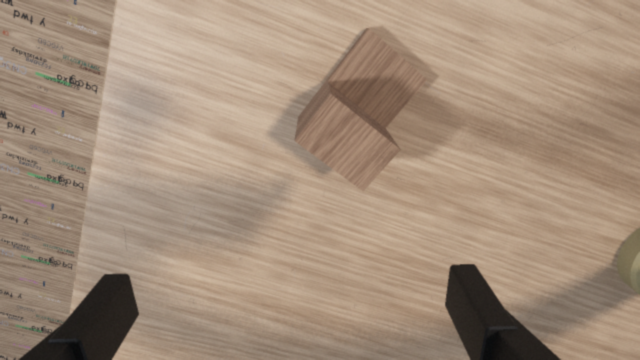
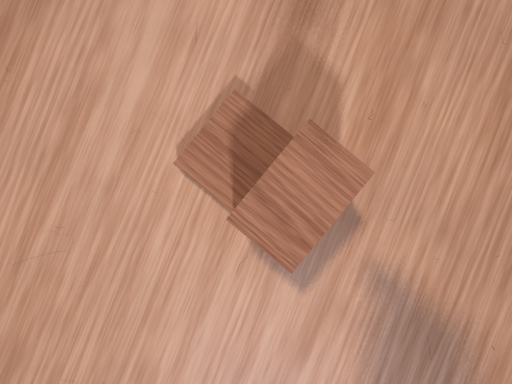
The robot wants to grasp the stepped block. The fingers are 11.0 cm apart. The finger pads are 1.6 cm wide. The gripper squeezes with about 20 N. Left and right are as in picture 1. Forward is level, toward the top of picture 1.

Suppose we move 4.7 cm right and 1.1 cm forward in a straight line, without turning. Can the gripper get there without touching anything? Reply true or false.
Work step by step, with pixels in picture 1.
Path of the gripper's tip: (291, 290) to (427, 263)
Height above the table: 19.8 cm to 19.8 cm
Nothing is in the way.
Answer: true
